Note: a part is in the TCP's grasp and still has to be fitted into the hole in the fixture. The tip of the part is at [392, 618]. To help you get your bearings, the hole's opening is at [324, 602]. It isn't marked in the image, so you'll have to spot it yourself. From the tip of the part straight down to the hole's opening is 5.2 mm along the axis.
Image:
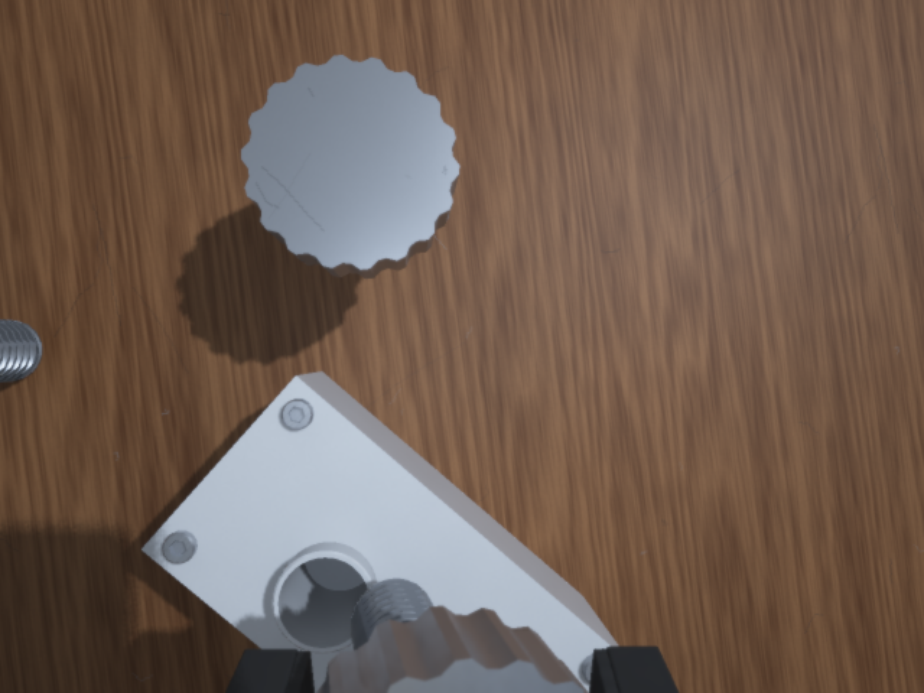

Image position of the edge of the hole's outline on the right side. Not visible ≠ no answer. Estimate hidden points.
[368, 610]

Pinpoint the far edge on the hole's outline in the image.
[314, 647]

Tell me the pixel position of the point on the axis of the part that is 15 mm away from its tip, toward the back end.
[404, 657]

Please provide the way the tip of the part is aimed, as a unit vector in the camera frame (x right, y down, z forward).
[-0.24, 0.01, 0.97]

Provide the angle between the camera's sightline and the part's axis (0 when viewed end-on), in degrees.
24

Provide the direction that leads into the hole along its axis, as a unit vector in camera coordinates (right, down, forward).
[-0.08, 0.02, 1.00]

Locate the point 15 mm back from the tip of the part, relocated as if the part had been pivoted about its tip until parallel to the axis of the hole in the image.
[389, 657]

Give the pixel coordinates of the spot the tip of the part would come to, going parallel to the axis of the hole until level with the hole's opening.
[393, 607]

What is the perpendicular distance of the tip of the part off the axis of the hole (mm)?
13.4

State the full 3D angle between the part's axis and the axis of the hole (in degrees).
9
